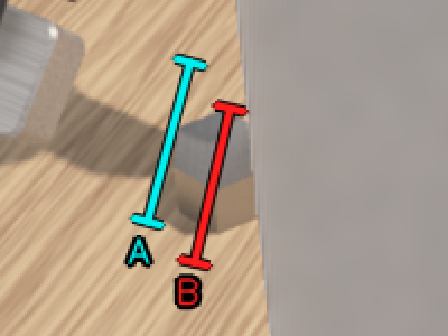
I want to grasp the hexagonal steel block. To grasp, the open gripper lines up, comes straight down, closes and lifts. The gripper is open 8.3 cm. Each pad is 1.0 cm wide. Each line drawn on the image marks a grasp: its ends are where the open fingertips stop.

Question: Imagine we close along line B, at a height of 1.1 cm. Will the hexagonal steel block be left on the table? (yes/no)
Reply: no
